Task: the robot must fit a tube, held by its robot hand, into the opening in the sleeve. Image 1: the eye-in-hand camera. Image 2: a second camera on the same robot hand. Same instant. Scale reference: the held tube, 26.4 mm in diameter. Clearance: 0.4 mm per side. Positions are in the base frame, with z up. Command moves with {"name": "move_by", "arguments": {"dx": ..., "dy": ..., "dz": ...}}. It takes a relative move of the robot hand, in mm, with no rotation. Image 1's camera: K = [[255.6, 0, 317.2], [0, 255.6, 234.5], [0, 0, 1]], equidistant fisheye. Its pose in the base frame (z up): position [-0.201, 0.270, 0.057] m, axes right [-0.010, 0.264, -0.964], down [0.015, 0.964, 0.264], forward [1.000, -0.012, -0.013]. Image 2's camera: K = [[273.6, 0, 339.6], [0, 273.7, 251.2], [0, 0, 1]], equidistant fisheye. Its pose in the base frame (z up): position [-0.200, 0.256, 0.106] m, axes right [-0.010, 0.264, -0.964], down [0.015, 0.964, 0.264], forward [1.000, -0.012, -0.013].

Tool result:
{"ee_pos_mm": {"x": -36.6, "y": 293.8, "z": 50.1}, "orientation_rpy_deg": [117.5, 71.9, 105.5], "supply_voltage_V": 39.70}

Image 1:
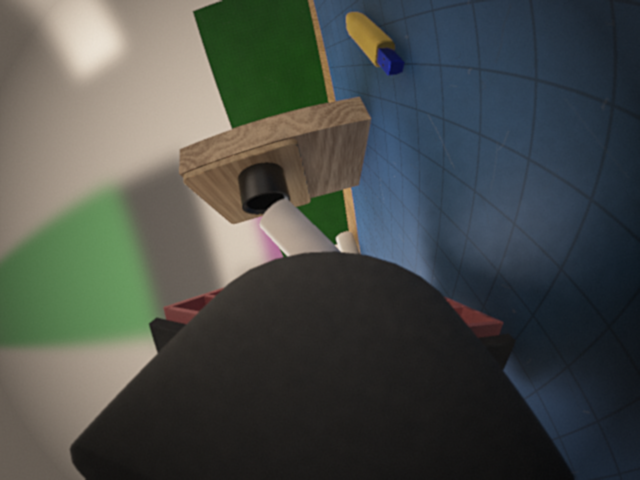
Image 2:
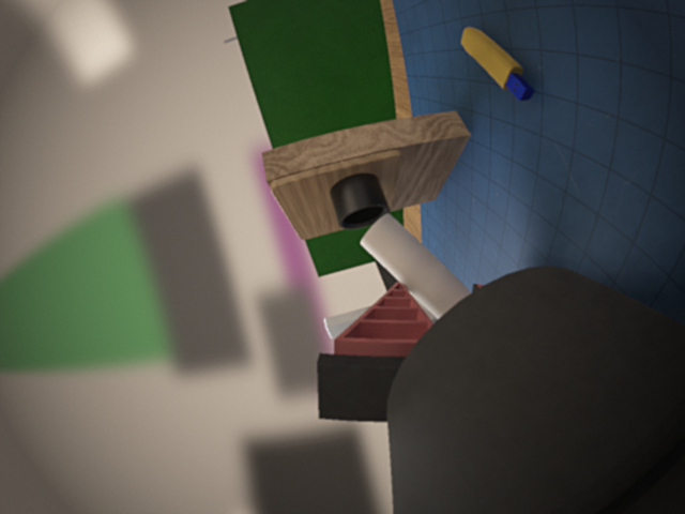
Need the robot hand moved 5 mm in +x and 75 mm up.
{"name": "move_by", "arguments": {"dx": 5.0, "dy": 0.0, "dz": 75.0}}
